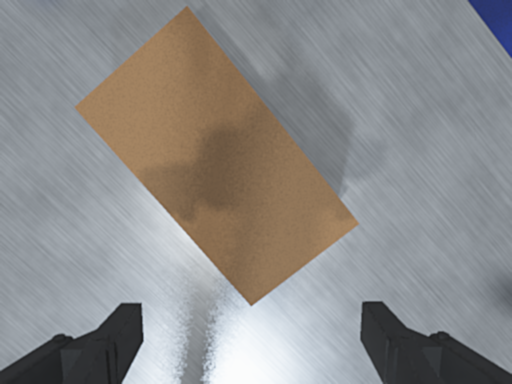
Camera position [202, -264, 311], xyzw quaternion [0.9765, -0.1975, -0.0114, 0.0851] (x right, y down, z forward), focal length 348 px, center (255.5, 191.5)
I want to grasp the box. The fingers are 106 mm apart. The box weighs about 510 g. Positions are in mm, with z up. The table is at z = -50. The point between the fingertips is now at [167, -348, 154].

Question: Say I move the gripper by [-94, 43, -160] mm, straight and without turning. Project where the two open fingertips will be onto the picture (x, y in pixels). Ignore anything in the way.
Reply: [84, 226] and [198, 226]

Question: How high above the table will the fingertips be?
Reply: 44 mm

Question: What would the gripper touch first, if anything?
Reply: The box

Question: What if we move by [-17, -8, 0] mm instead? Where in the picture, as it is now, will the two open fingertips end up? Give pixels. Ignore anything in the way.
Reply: [119, 347] and [334, 346]

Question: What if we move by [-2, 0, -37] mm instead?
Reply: [159, 289] and [338, 288]

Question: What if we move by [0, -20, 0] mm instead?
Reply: [161, 356] and [374, 354]

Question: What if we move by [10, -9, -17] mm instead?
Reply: [177, 312] and [374, 310]

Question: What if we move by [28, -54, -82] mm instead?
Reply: [243, 310] and [386, 309]

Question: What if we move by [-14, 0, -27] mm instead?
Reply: [135, 305] and [323, 303]

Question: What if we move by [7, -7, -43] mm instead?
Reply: [180, 288] and [353, 288]
